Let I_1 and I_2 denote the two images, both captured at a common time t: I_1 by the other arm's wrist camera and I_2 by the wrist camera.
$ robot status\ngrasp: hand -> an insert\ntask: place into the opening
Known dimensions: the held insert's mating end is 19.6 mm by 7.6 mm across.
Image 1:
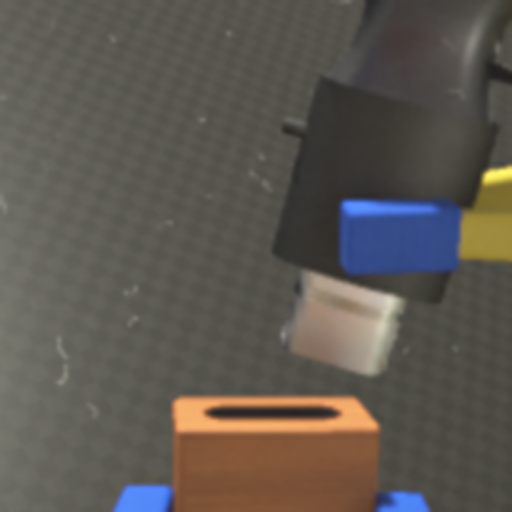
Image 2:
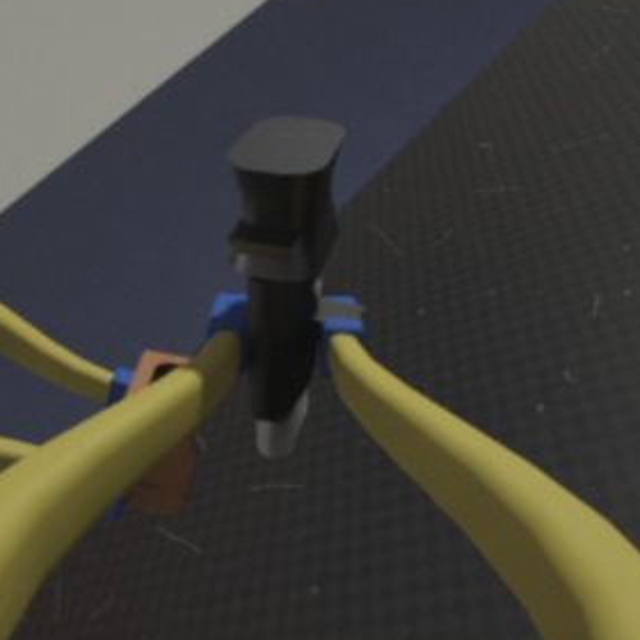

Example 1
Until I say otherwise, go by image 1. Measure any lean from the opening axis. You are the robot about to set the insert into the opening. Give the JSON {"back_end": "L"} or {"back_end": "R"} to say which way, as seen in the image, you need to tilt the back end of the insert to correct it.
{"back_end": "L"}

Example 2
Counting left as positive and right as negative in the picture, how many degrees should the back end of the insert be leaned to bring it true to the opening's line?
14°

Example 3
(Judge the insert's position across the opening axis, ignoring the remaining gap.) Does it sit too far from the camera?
Yes.

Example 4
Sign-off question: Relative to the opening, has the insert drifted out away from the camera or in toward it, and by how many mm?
Out away from the camera, 29.6 mm

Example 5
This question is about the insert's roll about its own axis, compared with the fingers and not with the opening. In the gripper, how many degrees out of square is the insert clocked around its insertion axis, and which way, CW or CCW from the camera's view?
15° CW

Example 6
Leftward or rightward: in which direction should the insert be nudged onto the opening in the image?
Leftward

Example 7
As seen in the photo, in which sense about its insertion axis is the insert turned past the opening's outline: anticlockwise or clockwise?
clockwise

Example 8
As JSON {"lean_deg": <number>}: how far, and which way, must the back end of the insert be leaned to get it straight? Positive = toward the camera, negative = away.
{"lean_deg": -8}

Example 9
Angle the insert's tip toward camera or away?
toward

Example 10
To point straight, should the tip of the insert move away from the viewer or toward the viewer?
toward
